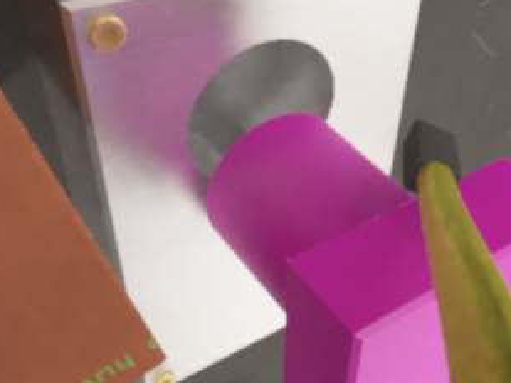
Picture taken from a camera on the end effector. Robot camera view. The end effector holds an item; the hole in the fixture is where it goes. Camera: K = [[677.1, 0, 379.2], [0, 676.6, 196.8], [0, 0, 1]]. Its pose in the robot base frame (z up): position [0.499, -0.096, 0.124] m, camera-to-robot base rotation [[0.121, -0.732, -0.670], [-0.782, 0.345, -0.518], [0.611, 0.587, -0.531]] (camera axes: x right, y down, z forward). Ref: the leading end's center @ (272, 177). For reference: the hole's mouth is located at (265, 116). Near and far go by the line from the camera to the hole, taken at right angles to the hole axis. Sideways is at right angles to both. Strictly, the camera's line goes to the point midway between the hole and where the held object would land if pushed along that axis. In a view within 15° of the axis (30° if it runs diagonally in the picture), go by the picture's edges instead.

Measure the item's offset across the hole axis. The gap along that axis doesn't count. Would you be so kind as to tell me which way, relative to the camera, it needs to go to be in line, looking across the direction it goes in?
Toward the camera
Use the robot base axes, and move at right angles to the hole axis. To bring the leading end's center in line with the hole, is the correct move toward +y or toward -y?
+y
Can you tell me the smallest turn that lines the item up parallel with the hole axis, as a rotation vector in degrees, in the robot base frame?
[-1, -1, 0]
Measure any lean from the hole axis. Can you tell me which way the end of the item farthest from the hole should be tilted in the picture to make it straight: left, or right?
Left
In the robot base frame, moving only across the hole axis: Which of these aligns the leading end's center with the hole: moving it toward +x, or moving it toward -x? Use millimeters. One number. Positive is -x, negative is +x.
-16
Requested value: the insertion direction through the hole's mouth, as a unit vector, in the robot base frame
[0.00, 0.00, -1.00]
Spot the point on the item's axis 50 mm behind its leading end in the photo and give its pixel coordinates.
(421, 327)
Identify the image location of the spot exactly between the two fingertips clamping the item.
(370, 250)
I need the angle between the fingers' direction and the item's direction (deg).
44 deg
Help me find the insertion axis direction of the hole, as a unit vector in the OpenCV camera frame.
[-0.61, -0.59, 0.53]
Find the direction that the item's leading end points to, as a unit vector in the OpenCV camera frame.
[-0.63, -0.56, 0.54]
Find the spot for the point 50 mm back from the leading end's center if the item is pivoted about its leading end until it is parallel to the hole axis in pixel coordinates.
(416, 333)
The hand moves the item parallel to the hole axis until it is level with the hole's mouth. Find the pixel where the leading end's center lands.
(269, 174)
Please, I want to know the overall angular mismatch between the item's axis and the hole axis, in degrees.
2 deg
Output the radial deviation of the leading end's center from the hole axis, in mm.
16 mm
